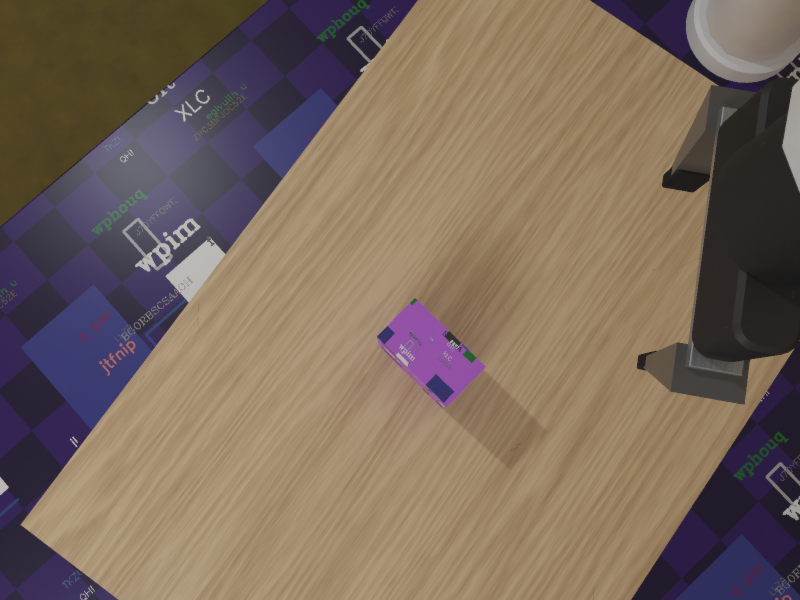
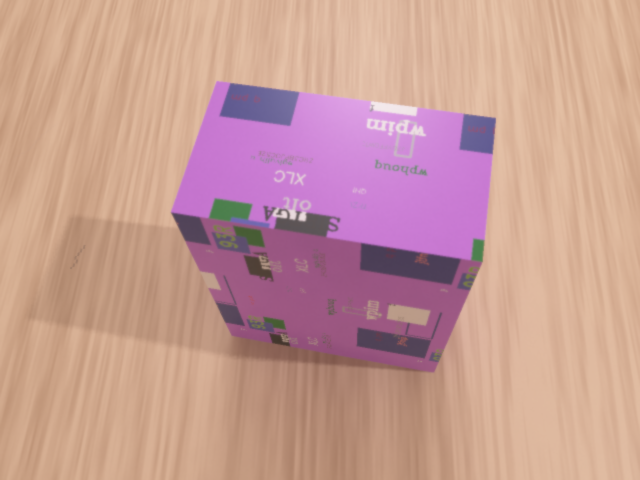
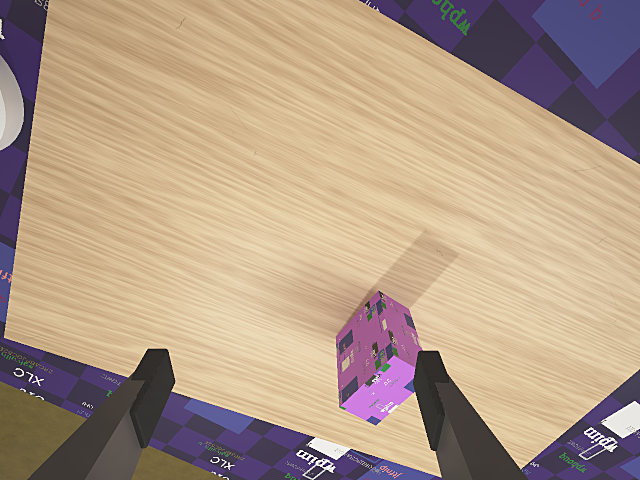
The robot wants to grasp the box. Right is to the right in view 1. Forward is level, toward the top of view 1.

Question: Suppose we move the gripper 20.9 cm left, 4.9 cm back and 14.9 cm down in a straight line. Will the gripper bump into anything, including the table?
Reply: No.
